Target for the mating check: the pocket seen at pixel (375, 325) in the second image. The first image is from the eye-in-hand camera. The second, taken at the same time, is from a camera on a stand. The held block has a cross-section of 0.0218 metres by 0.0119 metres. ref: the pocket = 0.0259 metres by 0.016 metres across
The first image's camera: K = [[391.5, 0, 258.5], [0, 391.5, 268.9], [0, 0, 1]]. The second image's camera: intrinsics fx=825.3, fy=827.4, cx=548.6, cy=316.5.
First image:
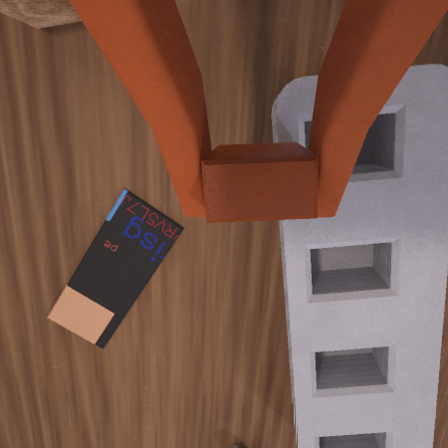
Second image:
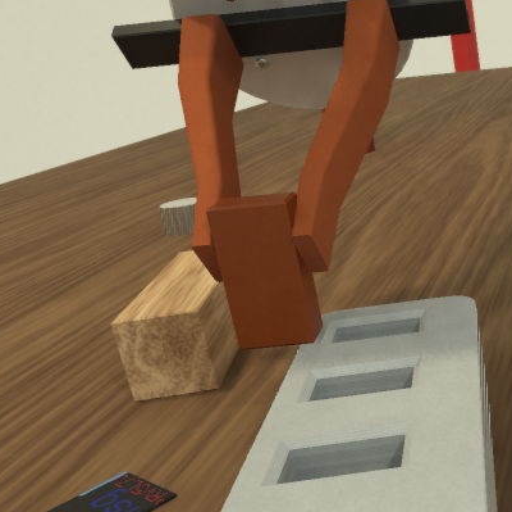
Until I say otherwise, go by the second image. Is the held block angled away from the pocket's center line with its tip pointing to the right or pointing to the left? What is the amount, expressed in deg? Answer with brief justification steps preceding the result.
Tip at (282, 339)
30 mm back along its center line: (261, 242)
If it were straight, that would be at (260, 241)
The difference has a component of 0.7 px to the right
At about 3.71 px/mm, that's 0.7 / 3.71 = 0.2 mm
Its back end leans asin(0.2 / 30) = 0° that way
So: 0°

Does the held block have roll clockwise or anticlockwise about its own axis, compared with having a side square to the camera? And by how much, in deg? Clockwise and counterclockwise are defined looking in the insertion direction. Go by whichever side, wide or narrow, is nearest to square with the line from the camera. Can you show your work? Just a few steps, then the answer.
Across its tip, its midline runs from (248, 342) to (316, 336)
Square to the camera, that would run from (247, 347) to (317, 332)
So it's rolled about 18° clockwise
So: Clockwise, 18°

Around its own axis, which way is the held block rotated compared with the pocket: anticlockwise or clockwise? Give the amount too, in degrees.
Clockwise, 3°

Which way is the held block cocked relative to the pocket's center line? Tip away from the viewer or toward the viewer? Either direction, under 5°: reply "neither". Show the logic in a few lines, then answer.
Tip at (282, 339)
30 mm back along its center line: (261, 242)
If it were straight, that would be at (260, 241)
The difference has a component of 0.5 px toward the viewer
At about 0.8 px/mm, that's 0.5 / 0.8 = 0.6 mm
Its back end leans asin(0.6 / 30) = 1° that way, so its tip points away from the viewer
So: neither

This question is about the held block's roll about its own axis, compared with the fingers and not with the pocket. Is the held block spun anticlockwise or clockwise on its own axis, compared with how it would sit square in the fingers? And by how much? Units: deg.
Anticlockwise, 2°

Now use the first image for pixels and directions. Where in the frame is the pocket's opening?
(351, 146)

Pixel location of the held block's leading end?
(258, 164)

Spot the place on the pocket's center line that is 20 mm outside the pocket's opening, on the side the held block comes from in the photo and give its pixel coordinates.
(370, 151)

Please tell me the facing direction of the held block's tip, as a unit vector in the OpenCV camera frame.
[-0.01, -0.37, 0.93]

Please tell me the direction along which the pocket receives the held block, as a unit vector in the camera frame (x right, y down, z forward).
[0.00, -0.35, 0.94]

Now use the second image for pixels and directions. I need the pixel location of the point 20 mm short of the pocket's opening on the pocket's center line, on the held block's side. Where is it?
(363, 262)

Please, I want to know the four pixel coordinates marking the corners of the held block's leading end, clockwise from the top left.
(253, 336), (320, 329), (313, 343), (243, 349)

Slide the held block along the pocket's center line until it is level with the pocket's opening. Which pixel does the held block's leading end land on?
(283, 340)

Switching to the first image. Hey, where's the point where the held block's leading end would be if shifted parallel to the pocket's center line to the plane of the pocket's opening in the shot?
(258, 164)
